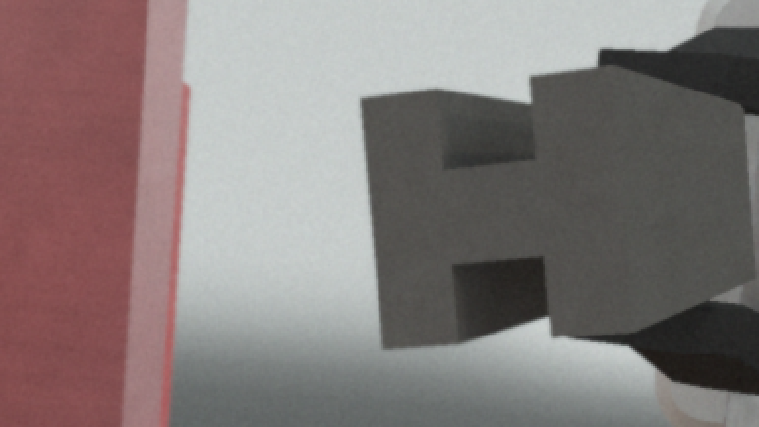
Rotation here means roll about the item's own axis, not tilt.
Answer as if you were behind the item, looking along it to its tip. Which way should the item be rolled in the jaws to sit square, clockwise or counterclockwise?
Counterclockwise
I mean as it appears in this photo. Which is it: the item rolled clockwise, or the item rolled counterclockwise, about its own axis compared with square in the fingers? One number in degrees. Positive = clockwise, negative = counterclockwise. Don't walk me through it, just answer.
-11
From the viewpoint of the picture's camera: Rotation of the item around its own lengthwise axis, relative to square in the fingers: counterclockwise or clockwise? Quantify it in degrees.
11° counterclockwise
